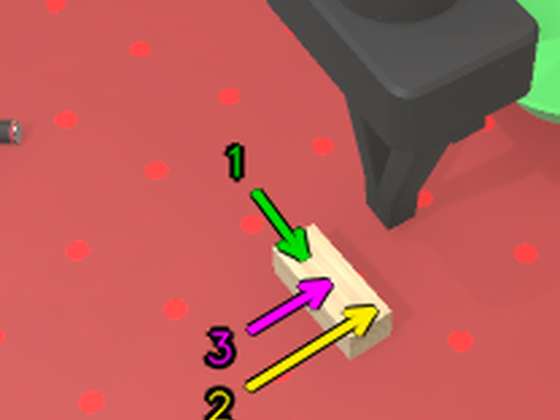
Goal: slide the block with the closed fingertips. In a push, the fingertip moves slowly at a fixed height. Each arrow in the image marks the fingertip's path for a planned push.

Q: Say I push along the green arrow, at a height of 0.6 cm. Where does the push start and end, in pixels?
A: From [256, 193] to [303, 255]

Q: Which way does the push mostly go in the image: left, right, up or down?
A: down

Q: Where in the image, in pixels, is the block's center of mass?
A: [331, 291]

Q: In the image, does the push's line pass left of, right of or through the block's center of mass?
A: Through it

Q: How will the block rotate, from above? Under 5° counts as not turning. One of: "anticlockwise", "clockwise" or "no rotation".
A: no rotation
